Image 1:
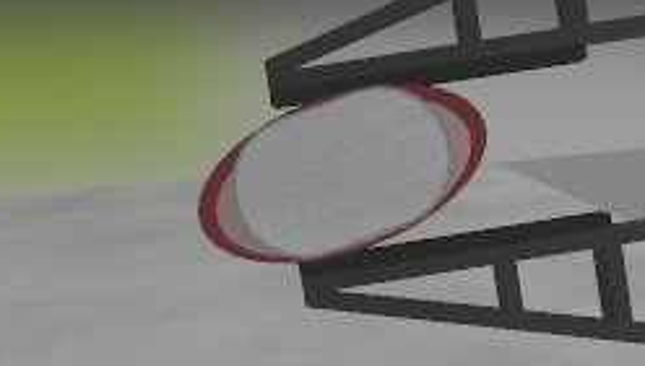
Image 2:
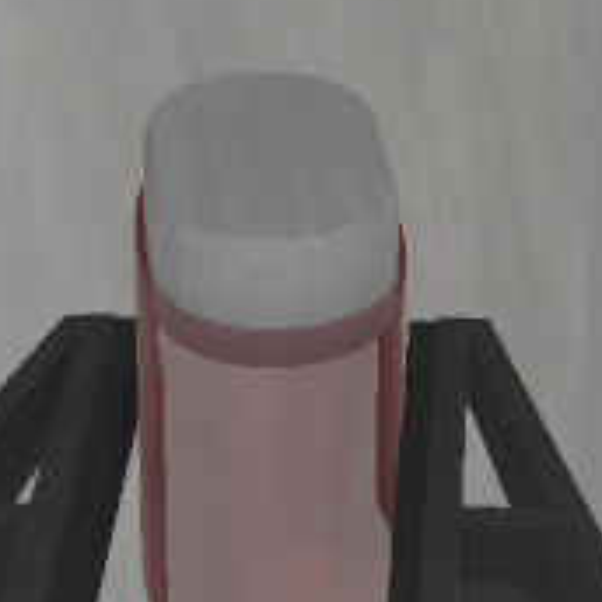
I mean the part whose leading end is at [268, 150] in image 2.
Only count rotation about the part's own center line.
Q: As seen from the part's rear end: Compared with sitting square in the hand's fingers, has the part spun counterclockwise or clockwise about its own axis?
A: clockwise
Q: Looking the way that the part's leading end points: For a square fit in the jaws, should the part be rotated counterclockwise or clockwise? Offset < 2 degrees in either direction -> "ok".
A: counterclockwise
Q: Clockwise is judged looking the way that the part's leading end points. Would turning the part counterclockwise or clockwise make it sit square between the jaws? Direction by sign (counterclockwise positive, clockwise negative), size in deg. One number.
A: +11
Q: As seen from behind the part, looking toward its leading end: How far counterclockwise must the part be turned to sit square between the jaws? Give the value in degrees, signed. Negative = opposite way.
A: +11
